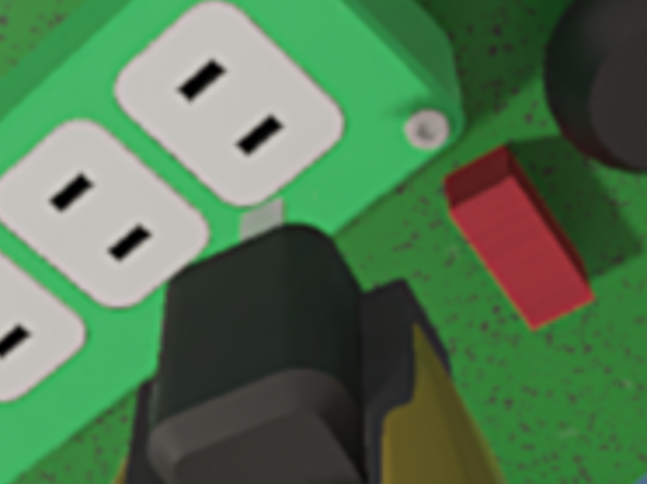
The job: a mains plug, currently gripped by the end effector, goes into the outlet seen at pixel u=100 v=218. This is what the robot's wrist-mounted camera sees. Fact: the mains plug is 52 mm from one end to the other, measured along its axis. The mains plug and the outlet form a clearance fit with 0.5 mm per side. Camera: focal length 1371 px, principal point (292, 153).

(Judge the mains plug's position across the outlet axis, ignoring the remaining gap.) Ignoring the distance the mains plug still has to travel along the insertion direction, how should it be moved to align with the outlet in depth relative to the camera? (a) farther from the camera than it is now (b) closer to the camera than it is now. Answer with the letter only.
a
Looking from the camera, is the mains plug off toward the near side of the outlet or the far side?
Near side
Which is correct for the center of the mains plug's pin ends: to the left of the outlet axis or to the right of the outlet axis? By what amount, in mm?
Right, 28 mm
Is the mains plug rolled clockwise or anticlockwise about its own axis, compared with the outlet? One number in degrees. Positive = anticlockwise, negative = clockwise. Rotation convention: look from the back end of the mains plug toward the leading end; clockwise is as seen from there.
-16
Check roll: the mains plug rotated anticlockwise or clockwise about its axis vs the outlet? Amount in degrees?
Clockwise, 16 degrees
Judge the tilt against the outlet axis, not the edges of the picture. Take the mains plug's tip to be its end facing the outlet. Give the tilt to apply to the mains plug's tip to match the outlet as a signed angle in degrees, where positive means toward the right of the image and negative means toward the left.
+2°
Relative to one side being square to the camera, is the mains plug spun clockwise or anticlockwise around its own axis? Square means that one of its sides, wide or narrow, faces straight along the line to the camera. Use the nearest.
Anticlockwise
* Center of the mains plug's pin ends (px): (284, 241)
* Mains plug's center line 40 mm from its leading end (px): (288, 435)
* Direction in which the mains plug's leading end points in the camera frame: [-0.02, -0.51, 0.86]
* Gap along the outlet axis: 23 mm
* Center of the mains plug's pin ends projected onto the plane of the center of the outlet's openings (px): (288, 162)
